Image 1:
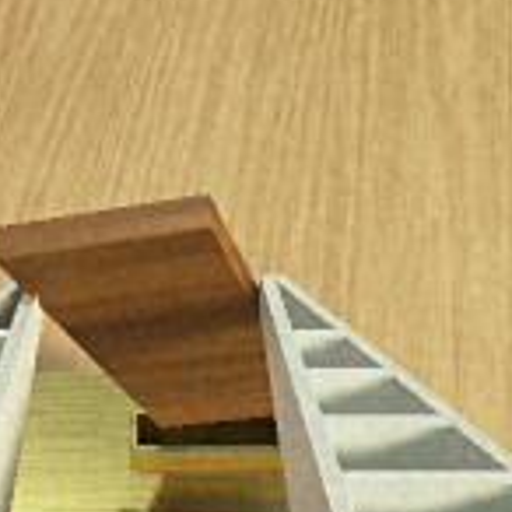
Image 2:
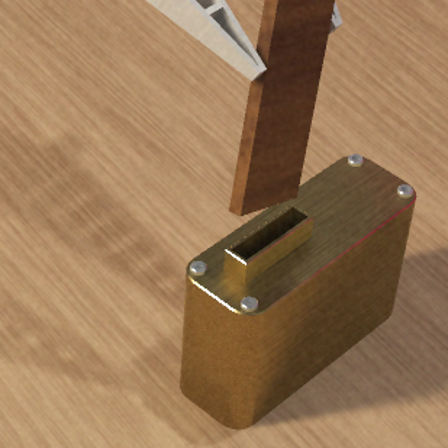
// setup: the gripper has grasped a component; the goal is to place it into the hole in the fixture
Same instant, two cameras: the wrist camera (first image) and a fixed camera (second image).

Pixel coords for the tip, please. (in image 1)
(234, 407)
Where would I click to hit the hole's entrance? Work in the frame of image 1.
(214, 429)
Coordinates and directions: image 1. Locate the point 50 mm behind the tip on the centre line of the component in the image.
(162, 311)
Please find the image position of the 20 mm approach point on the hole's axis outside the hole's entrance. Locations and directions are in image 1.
(219, 383)
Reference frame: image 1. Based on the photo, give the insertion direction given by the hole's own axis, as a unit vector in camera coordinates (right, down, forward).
[0.00, 0.60, 0.80]
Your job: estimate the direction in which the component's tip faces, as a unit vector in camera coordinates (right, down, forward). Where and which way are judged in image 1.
[0.28, 0.46, 0.84]
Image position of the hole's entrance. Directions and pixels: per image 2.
(270, 233)
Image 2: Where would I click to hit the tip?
(263, 204)
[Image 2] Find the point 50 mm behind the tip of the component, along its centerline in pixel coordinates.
(289, 61)
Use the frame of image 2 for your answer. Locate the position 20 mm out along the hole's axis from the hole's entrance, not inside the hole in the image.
(275, 188)
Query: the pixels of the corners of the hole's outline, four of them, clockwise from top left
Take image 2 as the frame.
(231, 249), (293, 207), (308, 216), (246, 260)
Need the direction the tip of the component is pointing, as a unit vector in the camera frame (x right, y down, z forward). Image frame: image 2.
[-0.15, 0.86, 0.48]
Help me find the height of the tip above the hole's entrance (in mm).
13.8 mm
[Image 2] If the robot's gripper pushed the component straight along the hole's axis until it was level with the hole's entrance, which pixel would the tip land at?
(260, 234)
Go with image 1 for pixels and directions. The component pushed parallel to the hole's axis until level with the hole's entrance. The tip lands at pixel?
(229, 437)
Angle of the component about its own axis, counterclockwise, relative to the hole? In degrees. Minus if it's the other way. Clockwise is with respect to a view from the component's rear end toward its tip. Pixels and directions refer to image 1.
0
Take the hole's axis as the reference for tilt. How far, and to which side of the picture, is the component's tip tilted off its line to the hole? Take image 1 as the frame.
15° to the right
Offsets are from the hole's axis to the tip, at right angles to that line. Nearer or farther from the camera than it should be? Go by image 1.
nearer
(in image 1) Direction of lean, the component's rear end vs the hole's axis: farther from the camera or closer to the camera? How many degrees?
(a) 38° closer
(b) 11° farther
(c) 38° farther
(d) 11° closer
d
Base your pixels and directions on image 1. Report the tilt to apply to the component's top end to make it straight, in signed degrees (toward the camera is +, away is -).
-11°
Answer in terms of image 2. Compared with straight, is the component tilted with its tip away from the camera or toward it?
It's tilted with its tip toward the camera.
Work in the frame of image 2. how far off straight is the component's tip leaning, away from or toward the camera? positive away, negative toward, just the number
-18°
